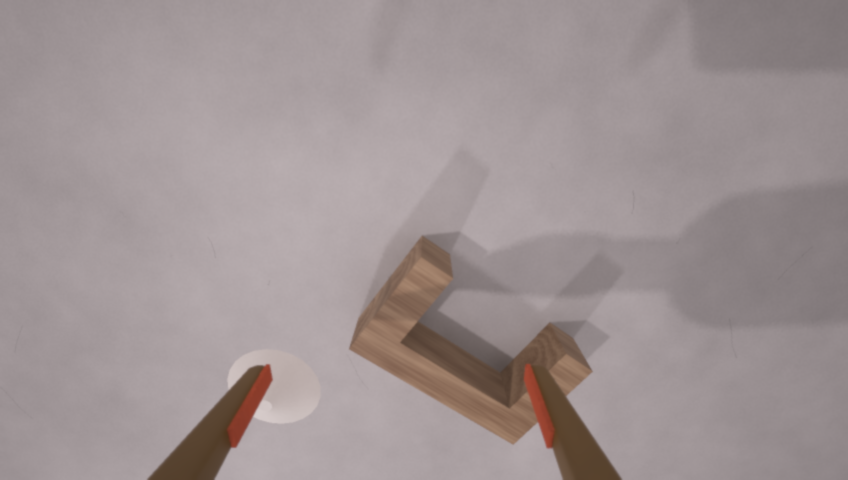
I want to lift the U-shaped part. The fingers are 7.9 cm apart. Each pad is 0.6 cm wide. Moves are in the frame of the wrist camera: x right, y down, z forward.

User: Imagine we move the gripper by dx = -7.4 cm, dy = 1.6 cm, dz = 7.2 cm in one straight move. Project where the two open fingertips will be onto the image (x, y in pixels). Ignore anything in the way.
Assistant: (178, 356) and (337, 355)

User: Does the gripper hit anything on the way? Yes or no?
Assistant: Yes

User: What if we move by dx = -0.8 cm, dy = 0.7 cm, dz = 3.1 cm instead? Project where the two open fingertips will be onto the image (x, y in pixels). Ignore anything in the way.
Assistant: (281, 362) and (482, 362)
